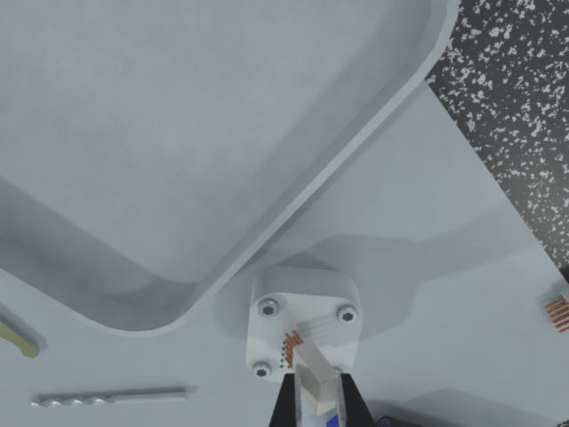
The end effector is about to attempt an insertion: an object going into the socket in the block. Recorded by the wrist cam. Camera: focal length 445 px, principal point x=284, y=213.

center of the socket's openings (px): x=287, y=355
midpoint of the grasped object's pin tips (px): x=289, y=344
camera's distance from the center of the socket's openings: 15.0 cm
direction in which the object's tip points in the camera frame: [-0.49, -0.44, 0.75]
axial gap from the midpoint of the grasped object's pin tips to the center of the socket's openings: 1 mm
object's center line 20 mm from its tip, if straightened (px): x=290, y=397
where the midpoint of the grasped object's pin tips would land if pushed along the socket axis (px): x=289, y=341
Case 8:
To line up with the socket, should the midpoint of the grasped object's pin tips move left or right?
left
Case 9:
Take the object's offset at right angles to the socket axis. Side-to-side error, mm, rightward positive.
1 mm
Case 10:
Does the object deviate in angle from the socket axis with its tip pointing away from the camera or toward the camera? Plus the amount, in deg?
toward, 4 deg
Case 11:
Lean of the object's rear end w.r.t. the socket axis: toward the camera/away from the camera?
away
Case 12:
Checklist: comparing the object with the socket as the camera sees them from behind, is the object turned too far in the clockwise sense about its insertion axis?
No
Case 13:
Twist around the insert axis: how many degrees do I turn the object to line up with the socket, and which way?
6°, clockwise
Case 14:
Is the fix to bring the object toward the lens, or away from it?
Away from the lens, 6 mm.
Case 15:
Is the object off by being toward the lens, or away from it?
Toward the lens, 6 mm.
